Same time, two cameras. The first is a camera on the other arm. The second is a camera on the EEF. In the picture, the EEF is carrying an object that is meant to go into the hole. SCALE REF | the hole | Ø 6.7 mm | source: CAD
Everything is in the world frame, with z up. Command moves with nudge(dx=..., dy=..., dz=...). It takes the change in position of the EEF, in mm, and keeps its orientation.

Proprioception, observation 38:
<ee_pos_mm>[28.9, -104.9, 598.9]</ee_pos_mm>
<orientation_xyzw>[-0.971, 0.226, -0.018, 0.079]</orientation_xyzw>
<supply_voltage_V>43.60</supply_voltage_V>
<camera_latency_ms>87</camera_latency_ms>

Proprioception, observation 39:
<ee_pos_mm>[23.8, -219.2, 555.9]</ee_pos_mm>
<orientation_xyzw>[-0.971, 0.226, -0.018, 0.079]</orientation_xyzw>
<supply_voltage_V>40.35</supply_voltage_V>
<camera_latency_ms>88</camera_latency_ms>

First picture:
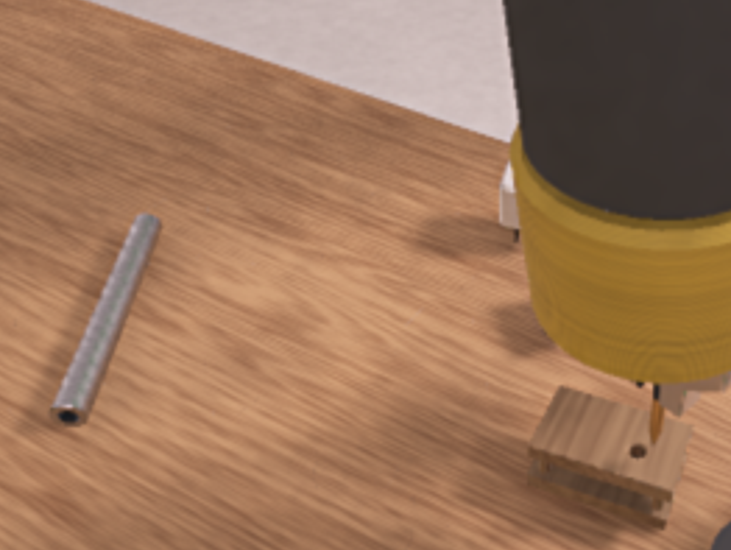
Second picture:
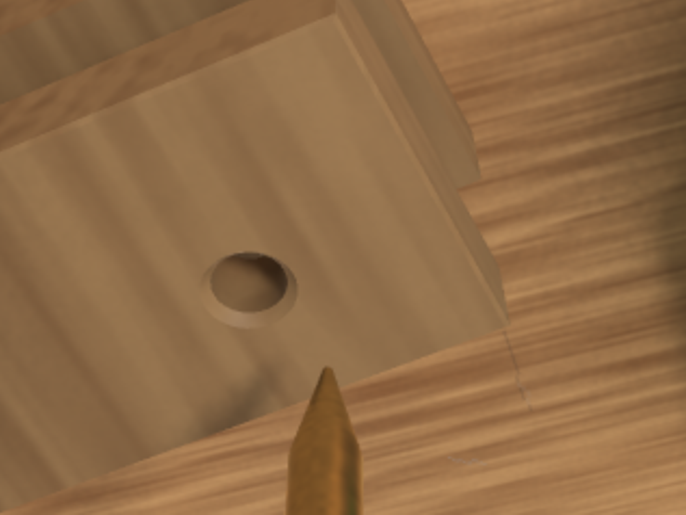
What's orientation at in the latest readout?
[-0.971, 0.226, -0.018, 0.079]
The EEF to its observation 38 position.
nudge(dx=5.1, dy=114.3, dz=43.0)
